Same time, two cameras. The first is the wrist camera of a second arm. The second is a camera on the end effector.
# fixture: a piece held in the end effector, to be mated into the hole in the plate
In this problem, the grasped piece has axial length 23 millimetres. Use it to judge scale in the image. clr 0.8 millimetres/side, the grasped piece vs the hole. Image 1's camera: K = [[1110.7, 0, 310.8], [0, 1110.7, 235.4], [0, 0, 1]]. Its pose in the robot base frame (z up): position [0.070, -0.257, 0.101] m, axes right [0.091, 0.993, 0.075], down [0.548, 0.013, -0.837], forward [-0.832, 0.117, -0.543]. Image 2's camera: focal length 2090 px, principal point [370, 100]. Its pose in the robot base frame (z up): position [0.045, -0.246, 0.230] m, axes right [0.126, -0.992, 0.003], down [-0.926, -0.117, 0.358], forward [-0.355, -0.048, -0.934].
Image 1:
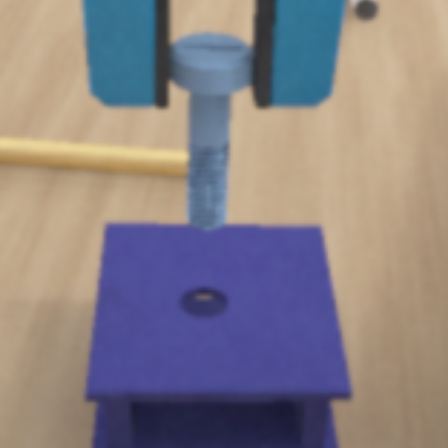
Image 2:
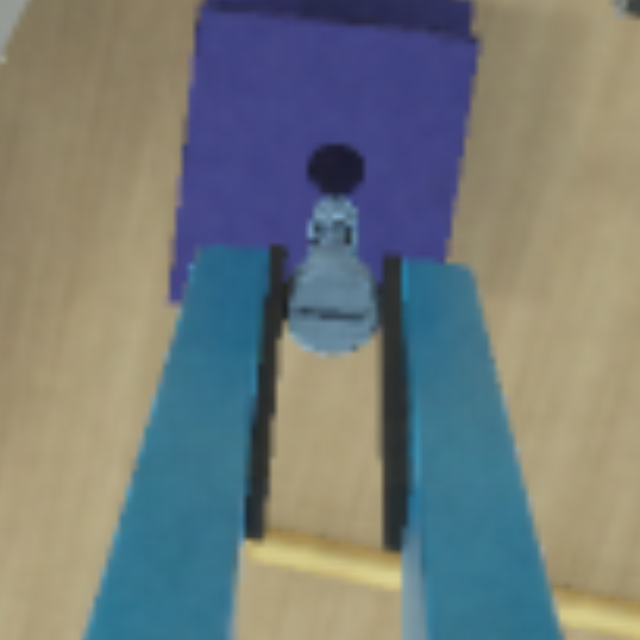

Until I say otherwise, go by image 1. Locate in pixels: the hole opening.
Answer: [204, 302]

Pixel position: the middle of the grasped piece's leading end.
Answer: [206, 219]

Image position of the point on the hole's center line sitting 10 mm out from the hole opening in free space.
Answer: [206, 237]

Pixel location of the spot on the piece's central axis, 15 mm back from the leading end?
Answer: [209, 109]

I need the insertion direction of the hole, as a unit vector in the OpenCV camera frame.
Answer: [-0.08, 0.84, 0.54]

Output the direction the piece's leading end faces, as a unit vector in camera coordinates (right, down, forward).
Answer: [-0.08, 0.84, 0.54]

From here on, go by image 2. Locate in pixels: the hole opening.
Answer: [336, 170]

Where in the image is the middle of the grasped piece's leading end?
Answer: [334, 216]

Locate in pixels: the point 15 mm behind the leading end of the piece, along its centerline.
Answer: [332, 278]

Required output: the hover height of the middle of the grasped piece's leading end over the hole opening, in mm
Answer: 12.6 mm

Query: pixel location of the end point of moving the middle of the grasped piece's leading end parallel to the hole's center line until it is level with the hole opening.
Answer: [336, 170]

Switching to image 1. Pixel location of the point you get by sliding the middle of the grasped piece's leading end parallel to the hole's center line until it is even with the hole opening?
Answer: [204, 302]
